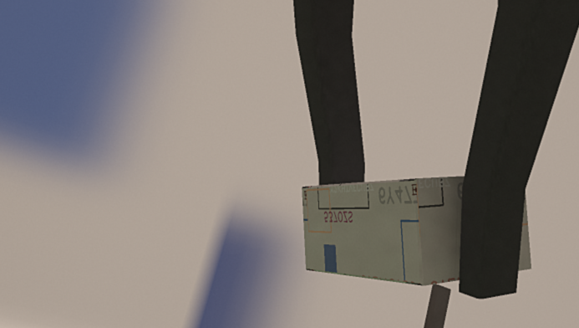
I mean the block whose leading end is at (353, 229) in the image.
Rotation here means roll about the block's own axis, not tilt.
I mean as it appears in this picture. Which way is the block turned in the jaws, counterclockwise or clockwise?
Counterclockwise
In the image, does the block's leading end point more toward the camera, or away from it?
Toward
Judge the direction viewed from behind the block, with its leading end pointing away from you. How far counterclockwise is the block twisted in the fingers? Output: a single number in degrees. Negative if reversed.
-8.5
